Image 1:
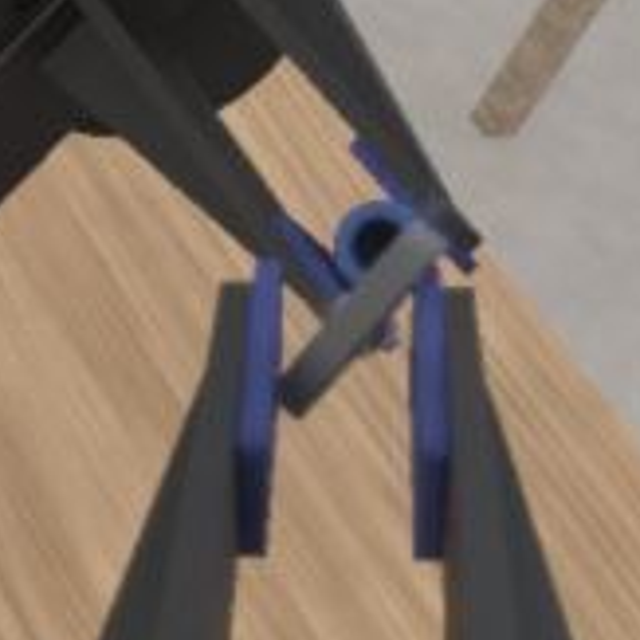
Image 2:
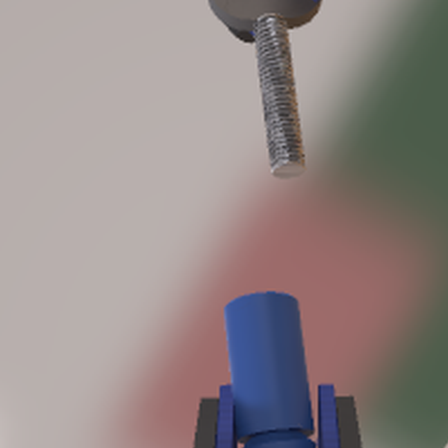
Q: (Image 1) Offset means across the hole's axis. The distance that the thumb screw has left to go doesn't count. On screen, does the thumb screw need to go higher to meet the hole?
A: Yes
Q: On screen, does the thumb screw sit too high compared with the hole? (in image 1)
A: No
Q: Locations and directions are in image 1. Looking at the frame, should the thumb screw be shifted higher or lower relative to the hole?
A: Higher
